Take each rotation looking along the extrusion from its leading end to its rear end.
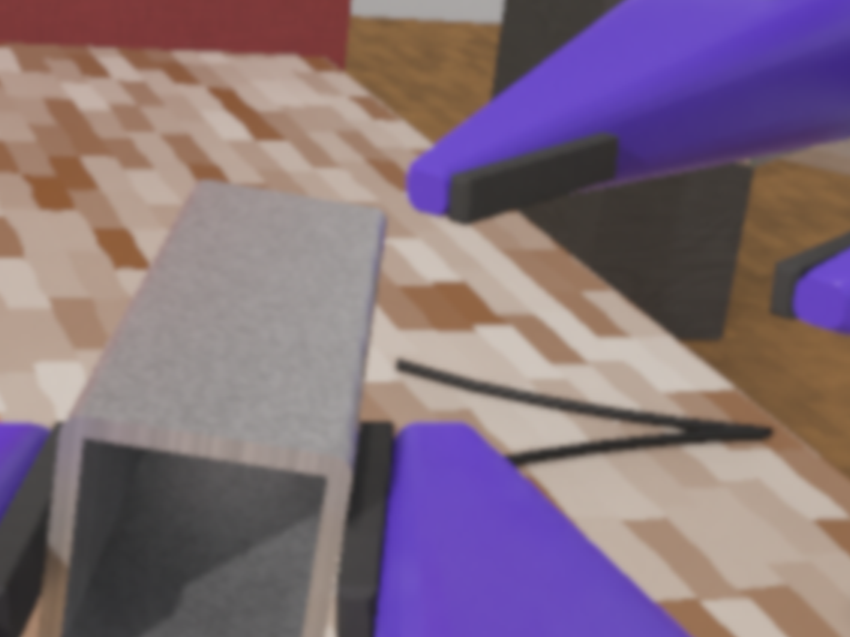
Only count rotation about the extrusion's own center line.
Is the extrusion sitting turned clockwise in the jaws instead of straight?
no
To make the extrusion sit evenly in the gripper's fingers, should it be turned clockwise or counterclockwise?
clockwise
